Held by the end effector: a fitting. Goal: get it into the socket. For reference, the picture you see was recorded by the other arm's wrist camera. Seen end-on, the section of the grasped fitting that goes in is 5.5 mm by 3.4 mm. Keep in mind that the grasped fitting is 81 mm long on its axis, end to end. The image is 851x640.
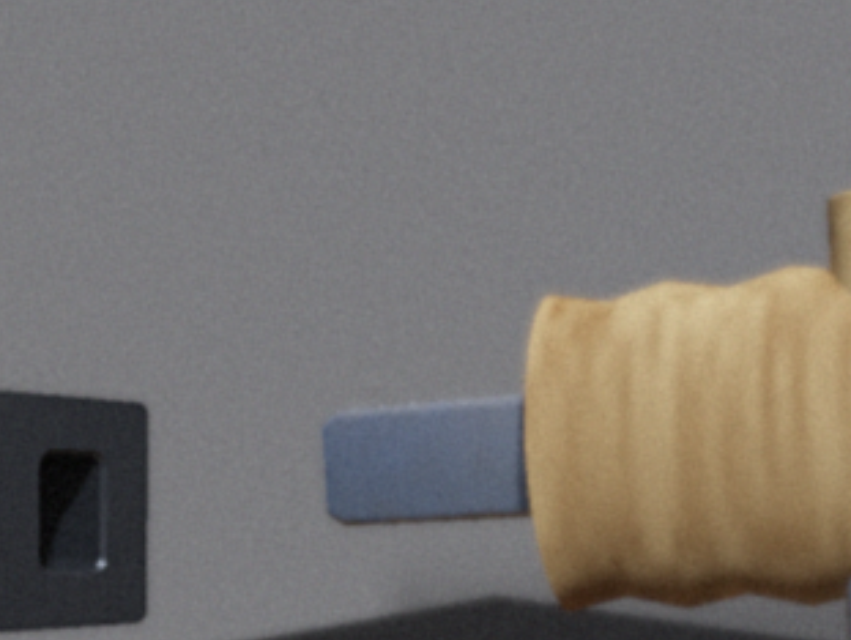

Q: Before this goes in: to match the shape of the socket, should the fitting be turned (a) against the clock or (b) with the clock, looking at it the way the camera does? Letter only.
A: b
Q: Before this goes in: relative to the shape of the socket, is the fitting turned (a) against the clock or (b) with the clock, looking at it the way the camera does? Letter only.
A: a
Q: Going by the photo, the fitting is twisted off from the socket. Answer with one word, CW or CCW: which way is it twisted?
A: CCW
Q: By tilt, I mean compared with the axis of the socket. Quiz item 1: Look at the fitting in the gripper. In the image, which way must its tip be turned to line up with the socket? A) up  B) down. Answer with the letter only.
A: A
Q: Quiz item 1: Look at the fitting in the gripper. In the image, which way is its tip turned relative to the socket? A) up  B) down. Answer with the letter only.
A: B
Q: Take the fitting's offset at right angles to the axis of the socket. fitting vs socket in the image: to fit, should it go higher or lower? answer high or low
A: low
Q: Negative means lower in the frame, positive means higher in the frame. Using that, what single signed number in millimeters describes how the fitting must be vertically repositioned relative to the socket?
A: -2.1 mm
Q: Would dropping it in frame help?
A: Yes
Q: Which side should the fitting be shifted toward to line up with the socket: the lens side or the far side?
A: the lens side
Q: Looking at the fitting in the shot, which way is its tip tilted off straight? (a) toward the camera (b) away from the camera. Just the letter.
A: a
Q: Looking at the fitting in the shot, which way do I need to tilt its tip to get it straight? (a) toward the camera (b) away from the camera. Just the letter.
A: b
